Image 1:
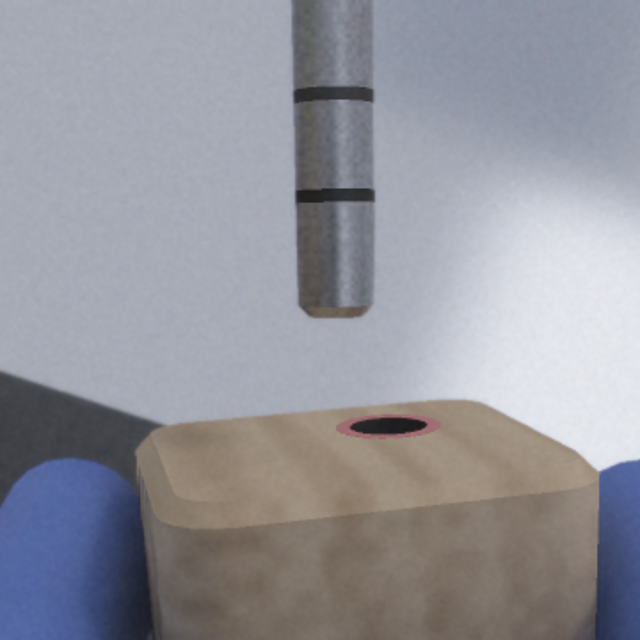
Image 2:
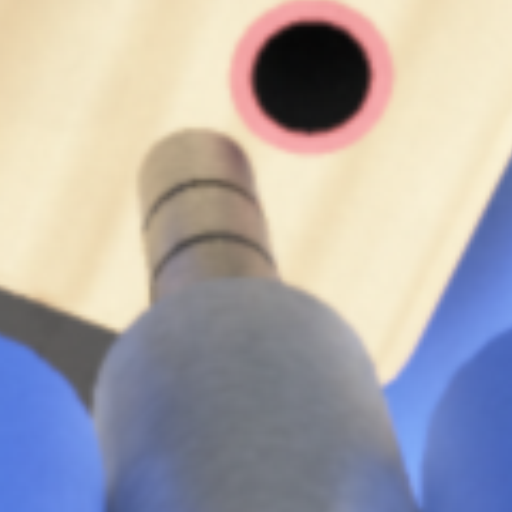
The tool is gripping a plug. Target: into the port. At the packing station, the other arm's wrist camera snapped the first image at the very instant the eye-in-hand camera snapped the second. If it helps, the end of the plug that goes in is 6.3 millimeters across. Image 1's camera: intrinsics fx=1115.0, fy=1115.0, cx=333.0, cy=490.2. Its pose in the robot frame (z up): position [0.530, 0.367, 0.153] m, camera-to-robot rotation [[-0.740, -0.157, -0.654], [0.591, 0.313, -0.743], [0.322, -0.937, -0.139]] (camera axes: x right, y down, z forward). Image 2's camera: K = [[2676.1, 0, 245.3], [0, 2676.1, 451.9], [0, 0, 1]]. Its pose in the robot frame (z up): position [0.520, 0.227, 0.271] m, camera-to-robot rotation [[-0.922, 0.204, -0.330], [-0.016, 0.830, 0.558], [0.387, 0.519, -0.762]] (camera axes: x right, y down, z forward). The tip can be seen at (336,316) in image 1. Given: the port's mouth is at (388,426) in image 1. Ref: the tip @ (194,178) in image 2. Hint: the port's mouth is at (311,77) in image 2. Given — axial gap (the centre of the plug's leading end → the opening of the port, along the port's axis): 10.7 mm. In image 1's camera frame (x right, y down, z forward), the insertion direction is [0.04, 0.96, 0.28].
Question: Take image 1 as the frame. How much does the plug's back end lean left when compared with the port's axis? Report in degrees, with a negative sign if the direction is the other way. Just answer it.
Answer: -1

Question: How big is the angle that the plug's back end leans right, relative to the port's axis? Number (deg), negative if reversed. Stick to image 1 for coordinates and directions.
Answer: 1
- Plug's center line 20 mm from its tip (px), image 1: (332,57)
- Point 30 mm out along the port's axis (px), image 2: (340,290)
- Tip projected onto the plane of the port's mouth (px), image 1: (341,442)

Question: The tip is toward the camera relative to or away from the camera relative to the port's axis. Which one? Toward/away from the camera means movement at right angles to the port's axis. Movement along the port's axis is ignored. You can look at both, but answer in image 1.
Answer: Toward

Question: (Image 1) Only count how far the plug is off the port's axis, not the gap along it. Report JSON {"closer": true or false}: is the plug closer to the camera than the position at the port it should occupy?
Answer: {"closer": true}
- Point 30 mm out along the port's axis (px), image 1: (378,68)
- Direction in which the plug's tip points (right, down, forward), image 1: [0.01, 0.97, 0.22]

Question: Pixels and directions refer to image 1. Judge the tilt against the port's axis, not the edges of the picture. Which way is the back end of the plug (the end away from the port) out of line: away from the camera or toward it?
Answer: Away from the camera
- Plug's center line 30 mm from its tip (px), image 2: (237,411)
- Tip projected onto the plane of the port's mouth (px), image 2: (193,109)

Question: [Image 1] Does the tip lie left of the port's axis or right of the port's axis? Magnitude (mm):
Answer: Left, 4.1 mm

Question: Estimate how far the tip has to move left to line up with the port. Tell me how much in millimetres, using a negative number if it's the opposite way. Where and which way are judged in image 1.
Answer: -4.1
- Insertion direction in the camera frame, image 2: [-0.02, -0.46, 0.89]
